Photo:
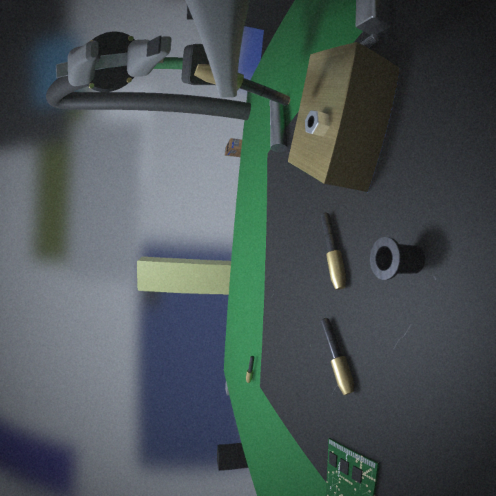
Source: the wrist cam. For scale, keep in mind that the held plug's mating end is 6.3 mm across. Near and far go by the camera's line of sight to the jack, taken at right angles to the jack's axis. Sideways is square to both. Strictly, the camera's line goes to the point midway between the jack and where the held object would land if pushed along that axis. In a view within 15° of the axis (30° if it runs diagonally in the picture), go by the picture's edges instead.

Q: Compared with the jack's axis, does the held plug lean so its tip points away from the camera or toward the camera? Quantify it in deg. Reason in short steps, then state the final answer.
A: If it were straight, the held plug would be seen about 67° from end-on
It's seen about 64° from end-on
Its rear end leans 67 - 64 = 3° toward the camera, so its tip points away from the camera
Final answer: away, 3 degrees
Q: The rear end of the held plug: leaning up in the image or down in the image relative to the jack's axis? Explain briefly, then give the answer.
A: Tip at (288, 101)
50 mm back along its center line: (203, 71)
If it were straight, that would be at (198, 85)
The difference has a component of 14.5 px up in the image
At about 1.84 px/mm, that's 14.5 / 1.84 = 7.9 mm
Its rear end leans asin(7.9 / 50) = 9° that way, so its tip points down in the image
Final answer: up
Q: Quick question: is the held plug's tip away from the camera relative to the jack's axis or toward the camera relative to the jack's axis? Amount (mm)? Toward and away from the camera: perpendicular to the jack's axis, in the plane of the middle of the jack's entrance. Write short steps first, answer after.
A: Tip at (288, 101), jack at (310, 121)
Gap along the axis ≈ 6.7 mm
Pushed straight in, it lands at (298, 104)
Its miss has a component of 16.3 px away from the camera
Scale that way ≈ 0.83 px/mm
Offset = 16.3 / 0.83 = 19.6 mm
Final answer: away, 19.6 mm
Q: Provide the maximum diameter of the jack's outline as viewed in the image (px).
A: 13 px
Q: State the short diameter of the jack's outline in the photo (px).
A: 6 px
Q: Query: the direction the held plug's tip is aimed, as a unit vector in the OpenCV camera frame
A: [0.89, 0.09, 0.44]
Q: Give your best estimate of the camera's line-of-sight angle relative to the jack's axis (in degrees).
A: 61 degrees
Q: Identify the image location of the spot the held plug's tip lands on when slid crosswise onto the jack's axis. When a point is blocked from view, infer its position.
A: (299, 118)
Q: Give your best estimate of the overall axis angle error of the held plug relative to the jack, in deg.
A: 10 degrees
